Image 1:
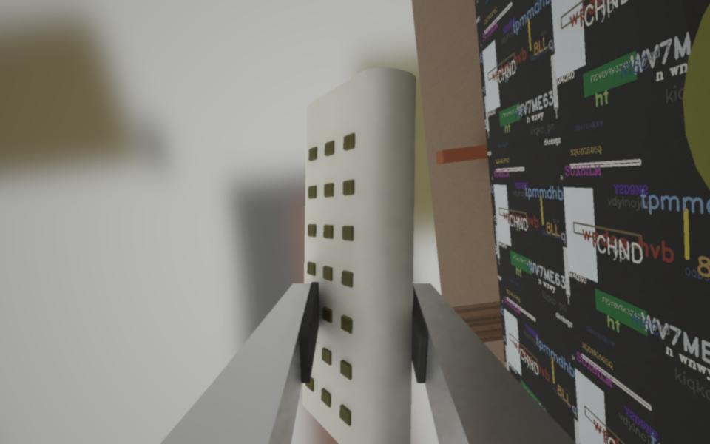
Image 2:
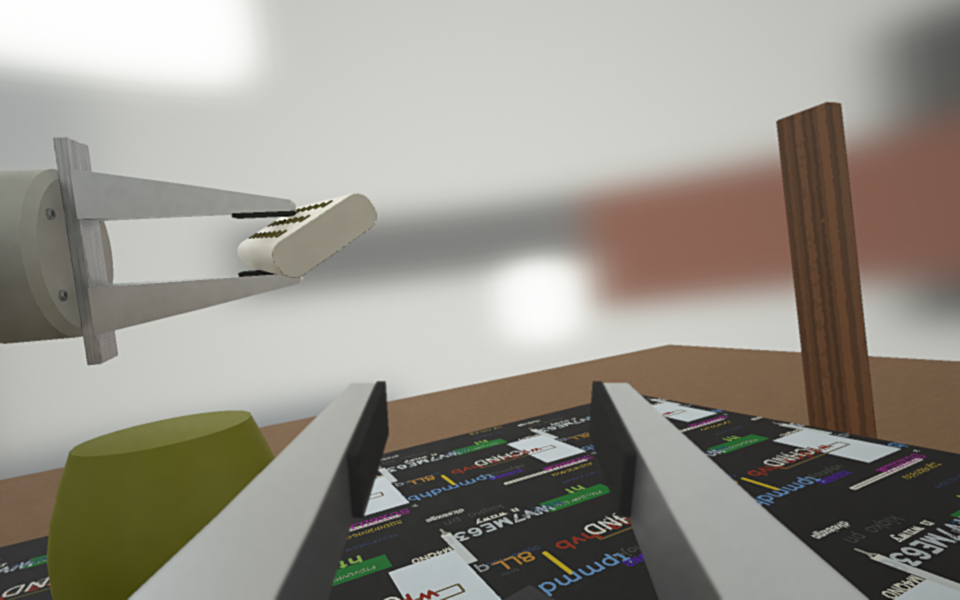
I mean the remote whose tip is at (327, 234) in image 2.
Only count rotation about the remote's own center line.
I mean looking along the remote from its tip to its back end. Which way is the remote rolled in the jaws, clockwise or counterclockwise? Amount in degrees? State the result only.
30° counterclockwise
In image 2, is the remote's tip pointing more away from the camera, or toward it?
toward
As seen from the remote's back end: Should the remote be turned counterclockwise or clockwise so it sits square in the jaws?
counterclockwise
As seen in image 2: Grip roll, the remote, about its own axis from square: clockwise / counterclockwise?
counterclockwise
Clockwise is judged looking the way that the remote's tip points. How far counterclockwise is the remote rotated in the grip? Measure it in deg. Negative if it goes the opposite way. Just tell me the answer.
-30
